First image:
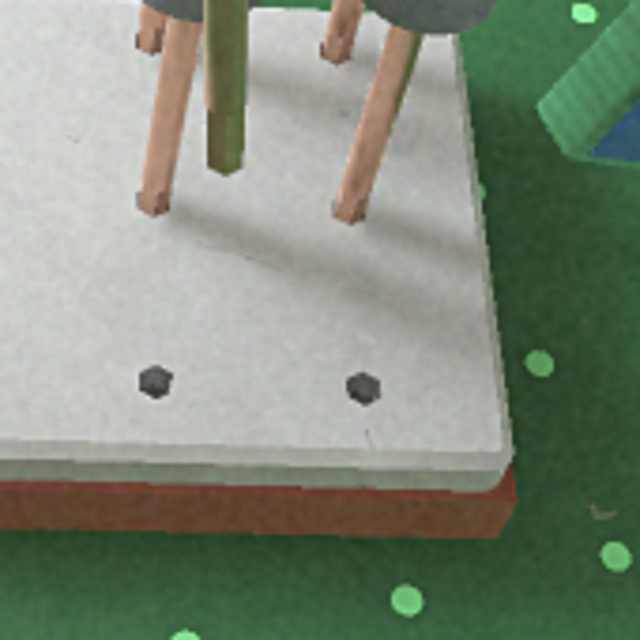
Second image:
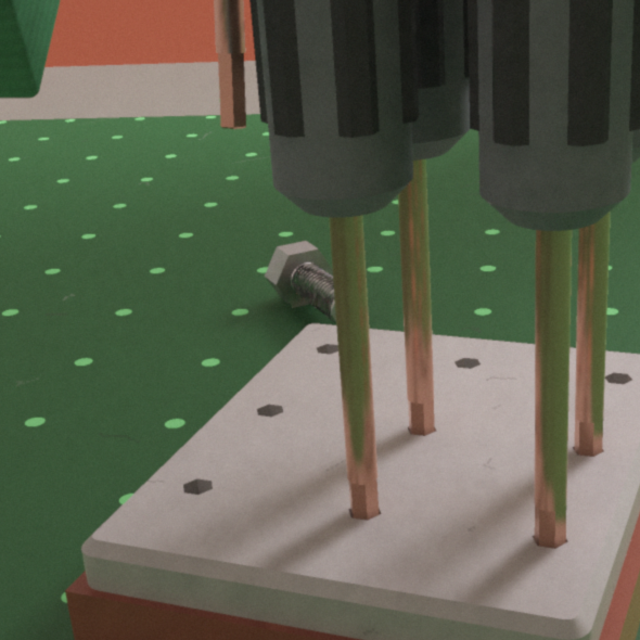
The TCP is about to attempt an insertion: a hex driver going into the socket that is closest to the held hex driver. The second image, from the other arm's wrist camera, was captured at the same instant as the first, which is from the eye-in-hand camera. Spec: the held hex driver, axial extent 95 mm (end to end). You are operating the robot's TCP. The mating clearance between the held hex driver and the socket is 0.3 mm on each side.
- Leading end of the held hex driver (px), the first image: (225, 161)
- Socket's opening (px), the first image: (156, 382)
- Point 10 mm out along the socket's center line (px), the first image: (165, 338)
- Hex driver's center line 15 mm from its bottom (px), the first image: (225, 65)
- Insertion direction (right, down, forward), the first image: [-0.13, 0.57, 0.81]
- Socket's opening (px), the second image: (270, 410)
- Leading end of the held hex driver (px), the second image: (233, 127)
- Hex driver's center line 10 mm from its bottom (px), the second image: (230, 52)
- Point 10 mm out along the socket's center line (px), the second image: (264, 351)
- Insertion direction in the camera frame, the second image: [0.05, 0.90, 0.43]
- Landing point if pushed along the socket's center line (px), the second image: (263, 416)
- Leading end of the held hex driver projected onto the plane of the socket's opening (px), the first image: (175, 383)

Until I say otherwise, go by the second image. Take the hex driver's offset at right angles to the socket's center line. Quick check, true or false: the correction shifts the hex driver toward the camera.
False

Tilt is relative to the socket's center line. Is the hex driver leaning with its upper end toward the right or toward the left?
Its upper end is leaning toward the right.

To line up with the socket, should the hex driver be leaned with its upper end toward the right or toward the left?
Its upper end should be leaned toward the left.

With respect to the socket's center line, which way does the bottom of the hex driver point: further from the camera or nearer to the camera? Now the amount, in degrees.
6° nearer

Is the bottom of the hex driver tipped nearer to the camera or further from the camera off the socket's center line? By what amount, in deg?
6° nearer
